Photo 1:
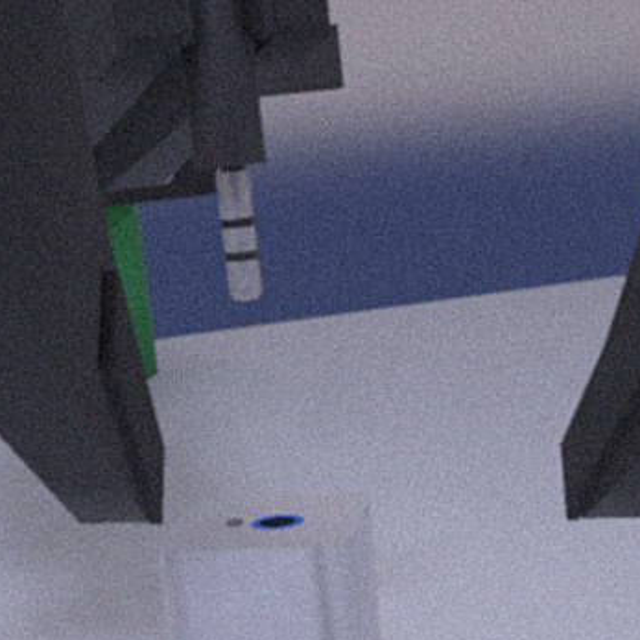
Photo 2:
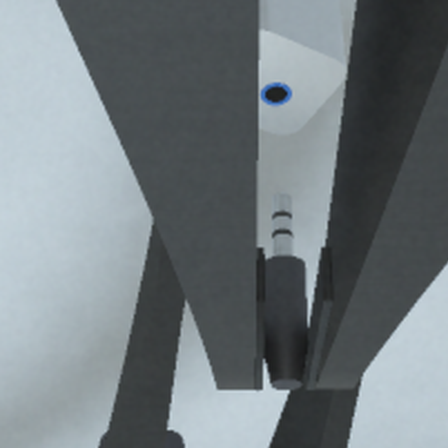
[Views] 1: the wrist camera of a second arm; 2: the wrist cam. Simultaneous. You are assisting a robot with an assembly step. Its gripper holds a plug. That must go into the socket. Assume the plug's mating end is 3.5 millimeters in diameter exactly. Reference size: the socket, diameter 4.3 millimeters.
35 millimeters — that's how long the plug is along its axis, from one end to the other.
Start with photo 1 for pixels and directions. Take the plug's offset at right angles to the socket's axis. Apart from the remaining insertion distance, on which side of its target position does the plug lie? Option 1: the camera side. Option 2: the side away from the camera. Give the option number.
2

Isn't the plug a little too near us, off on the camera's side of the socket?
No

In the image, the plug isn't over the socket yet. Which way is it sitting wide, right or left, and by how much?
Left, 1 mm

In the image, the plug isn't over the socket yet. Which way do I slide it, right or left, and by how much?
Right, 1 mm

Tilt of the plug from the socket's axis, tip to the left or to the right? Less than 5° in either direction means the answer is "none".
none
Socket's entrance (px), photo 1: (277, 522)
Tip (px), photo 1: (246, 299)
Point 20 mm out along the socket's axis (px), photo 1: (258, 345)
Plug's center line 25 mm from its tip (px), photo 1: (217, 57)
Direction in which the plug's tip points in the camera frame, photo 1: [0.11, 0.95, 0.28]
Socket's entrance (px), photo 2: (276, 94)
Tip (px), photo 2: (281, 196)
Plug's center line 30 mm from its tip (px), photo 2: (285, 353)
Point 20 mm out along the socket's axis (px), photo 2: (279, 183)
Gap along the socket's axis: 25 mm
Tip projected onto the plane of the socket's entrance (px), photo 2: (276, 83)
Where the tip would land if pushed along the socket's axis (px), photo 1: (269, 516)

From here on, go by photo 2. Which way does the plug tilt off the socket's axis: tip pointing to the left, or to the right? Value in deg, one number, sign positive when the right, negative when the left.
1
